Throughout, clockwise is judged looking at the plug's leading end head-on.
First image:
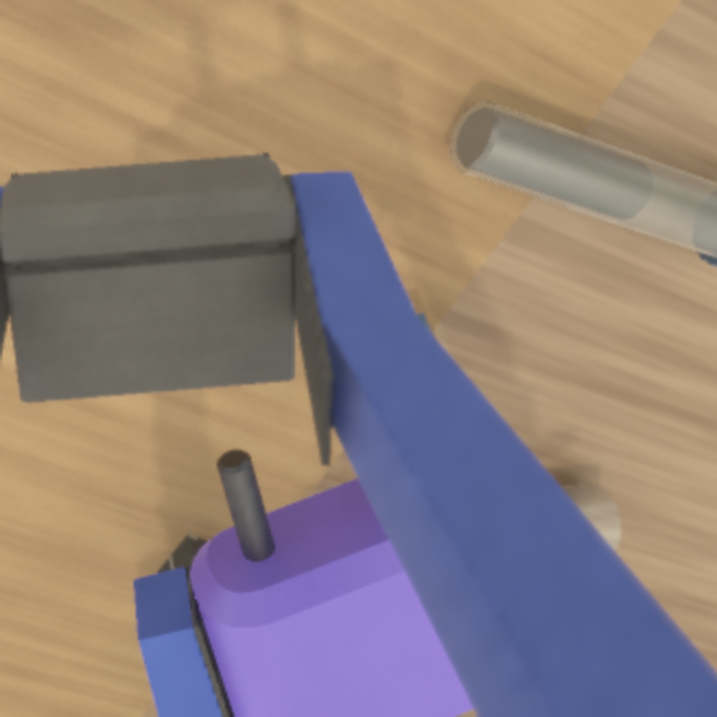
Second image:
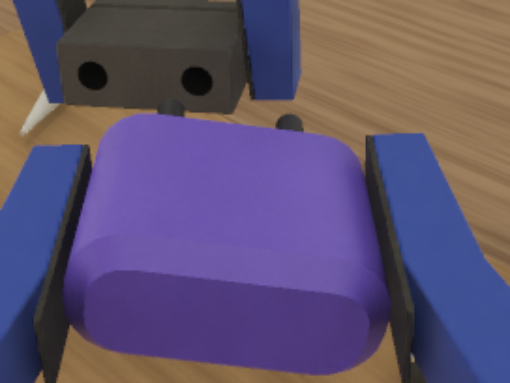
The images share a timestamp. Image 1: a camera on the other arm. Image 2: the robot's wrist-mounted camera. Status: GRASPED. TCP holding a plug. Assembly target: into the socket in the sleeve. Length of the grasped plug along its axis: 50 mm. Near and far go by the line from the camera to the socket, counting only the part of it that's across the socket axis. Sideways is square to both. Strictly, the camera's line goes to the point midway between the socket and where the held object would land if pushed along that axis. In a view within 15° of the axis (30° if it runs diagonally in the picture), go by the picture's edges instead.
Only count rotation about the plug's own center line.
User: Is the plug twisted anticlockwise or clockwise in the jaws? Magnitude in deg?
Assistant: anticlockwise, 10 degrees
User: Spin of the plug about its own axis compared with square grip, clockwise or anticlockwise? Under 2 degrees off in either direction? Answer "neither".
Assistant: anticlockwise
